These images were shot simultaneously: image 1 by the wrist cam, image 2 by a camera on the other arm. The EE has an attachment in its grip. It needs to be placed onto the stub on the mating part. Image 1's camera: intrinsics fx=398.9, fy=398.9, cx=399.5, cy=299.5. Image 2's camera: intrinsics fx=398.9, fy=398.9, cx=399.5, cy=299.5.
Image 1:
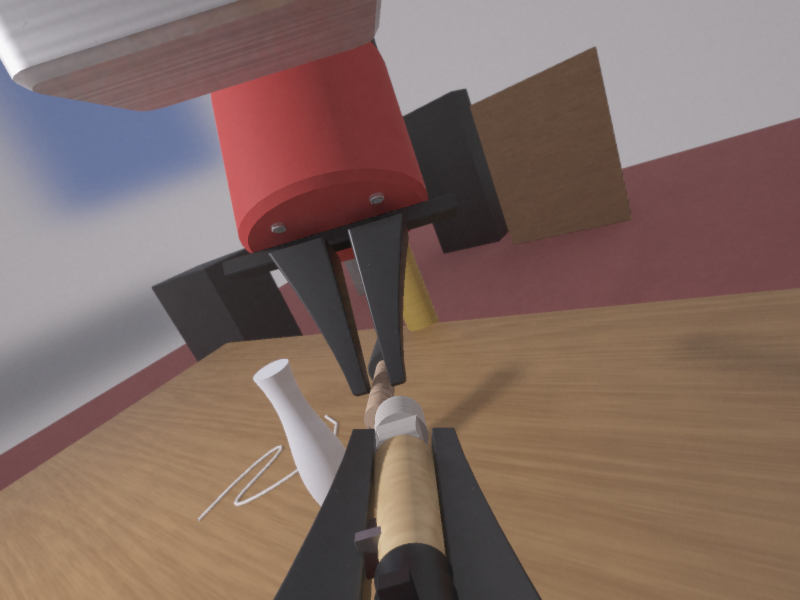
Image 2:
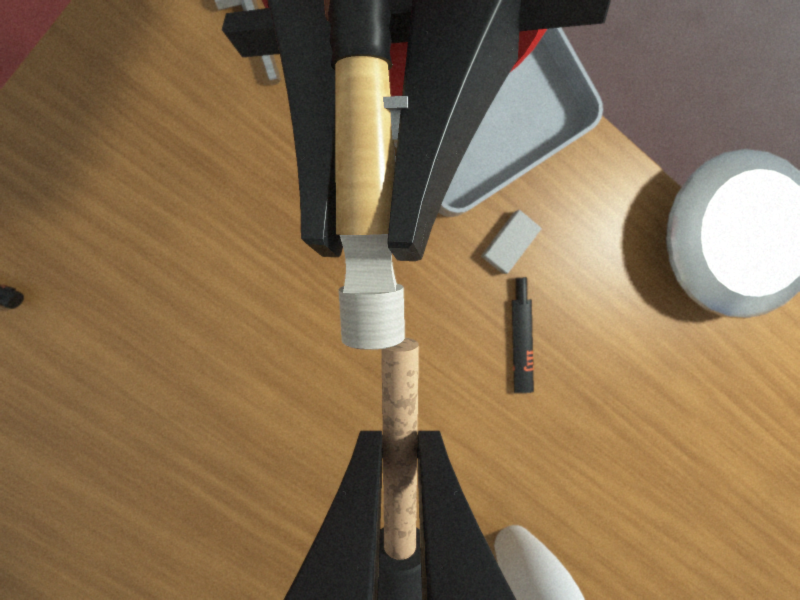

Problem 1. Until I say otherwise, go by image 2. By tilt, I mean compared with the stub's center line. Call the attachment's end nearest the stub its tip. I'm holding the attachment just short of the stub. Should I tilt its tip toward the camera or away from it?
Away from the camera.

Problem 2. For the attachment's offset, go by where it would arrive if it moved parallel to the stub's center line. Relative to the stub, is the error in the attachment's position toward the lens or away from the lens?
Away from the lens

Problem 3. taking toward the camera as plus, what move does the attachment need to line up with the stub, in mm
+1.6 mm

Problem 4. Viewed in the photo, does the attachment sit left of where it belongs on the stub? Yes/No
Yes

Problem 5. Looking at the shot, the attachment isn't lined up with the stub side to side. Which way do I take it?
Right
